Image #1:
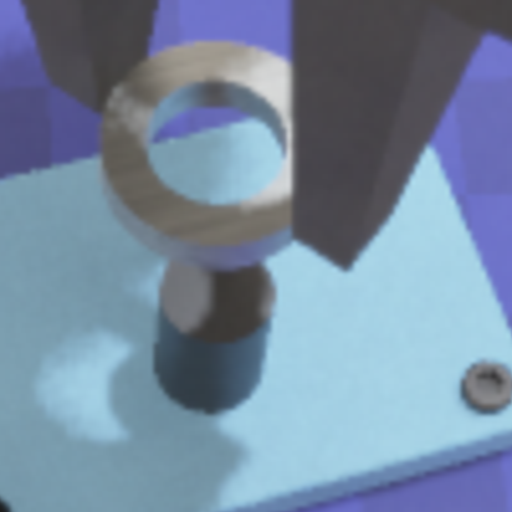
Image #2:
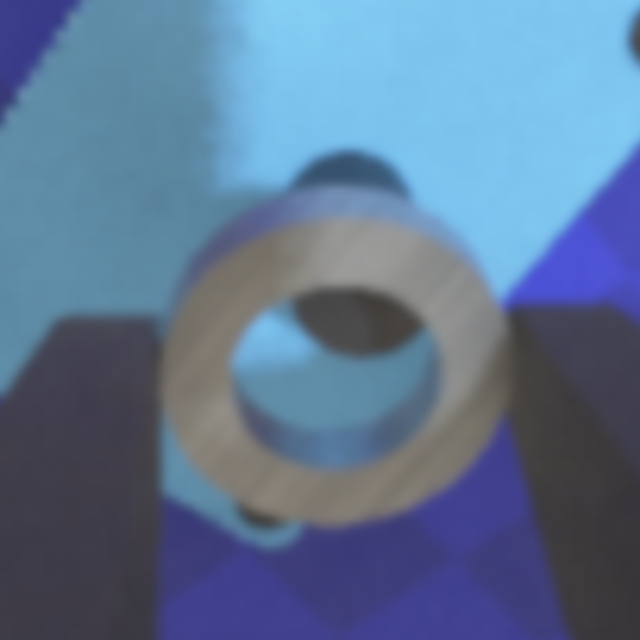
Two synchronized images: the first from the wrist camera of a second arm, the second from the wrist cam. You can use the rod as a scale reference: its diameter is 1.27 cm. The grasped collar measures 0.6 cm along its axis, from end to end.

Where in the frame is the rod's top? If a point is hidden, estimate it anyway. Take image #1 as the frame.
(217, 291)
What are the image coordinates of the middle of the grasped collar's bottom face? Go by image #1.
(214, 166)
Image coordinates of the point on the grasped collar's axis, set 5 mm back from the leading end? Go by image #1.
(216, 143)
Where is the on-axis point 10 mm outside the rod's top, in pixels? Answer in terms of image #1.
(223, 247)
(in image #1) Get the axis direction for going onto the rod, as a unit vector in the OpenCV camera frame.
[-0.07, 0.62, 0.78]
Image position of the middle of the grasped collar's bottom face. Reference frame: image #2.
(330, 343)
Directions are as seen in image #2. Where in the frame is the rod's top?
(365, 291)
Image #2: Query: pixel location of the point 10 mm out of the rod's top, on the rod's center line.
(378, 342)
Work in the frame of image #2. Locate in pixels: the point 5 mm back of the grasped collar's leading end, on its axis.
(336, 377)
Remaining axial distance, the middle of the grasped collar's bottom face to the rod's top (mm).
17.4 mm
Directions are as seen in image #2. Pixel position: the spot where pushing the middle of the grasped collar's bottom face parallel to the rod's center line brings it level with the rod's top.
(314, 251)
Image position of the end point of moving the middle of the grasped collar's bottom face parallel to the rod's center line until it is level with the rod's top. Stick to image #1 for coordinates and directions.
(205, 247)
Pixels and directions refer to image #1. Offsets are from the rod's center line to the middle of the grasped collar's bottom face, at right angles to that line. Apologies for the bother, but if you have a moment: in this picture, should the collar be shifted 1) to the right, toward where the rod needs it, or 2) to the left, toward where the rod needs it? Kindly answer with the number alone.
1
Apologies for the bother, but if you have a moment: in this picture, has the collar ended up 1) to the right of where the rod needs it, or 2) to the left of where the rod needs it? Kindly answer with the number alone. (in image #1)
2
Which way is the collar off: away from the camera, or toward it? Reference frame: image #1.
away
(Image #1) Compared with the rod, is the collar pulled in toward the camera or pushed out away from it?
Pushed out
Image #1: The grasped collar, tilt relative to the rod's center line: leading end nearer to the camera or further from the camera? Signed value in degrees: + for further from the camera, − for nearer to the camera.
2
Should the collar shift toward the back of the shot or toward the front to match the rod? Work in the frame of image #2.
Toward the back
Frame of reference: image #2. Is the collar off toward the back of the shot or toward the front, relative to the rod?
Toward the front
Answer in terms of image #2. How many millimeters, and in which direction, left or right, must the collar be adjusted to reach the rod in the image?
3.5 mm, right
